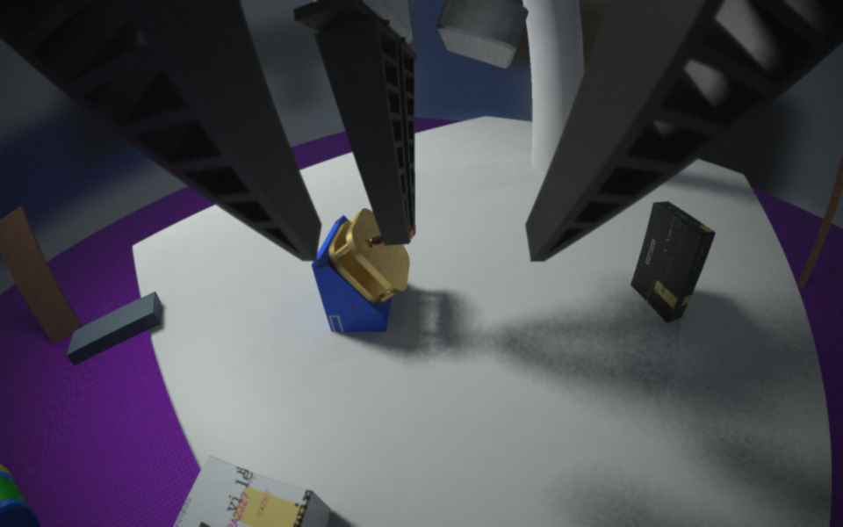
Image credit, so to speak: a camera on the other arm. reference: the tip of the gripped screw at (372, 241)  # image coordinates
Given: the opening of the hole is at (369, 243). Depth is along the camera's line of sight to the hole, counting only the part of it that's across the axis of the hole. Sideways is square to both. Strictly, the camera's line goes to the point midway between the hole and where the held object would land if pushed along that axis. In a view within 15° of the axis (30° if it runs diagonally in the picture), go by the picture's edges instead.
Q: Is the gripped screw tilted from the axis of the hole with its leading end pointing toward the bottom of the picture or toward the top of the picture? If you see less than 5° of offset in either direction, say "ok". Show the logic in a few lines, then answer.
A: Leading end at (372, 241)
20 mm back along its center line: (403, 232)
If it were straight, that would be at (398, 223)
The difference has a component of 10.1 px toward the bottom of the picture
At about 1.79 px/mm, that's 10.1 / 1.79 = 5.6 mm
Its tail end leans asin(5.6 / 20) = 16° that way, so its leading end points toward the top of the picture
Final answer: Up
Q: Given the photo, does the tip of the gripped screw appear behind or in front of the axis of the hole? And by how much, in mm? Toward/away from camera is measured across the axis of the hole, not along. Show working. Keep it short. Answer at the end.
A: Leading end at (372, 241), hole at (369, 243)
Gap along the axis ≈ 3.7 mm
Pushed straight in, it lands at (368, 245)
Its miss has a component of 2.1 px toward the viewer
Scale that way ≈ 0.76 px/mm
Offset = 2.1 / 0.76 = 2.8 mm
Final answer: 2.8 mm in front
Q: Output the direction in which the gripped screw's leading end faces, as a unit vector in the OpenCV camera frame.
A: [-0.91, 0.24, 0.34]
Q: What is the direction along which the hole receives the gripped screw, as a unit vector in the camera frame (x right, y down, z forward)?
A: [-0.79, 0.50, 0.36]
